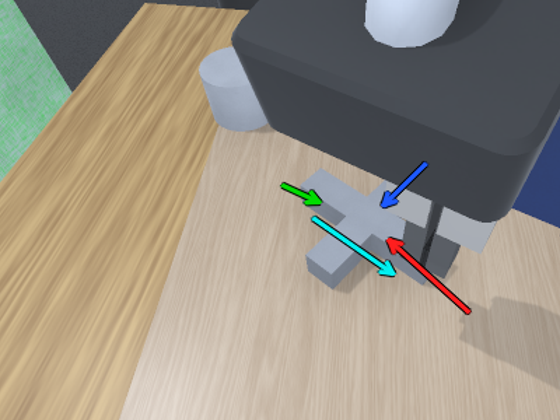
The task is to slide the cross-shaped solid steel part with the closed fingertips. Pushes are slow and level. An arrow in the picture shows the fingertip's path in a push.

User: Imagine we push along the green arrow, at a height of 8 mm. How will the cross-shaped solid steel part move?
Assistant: It slides along with almost no turn.
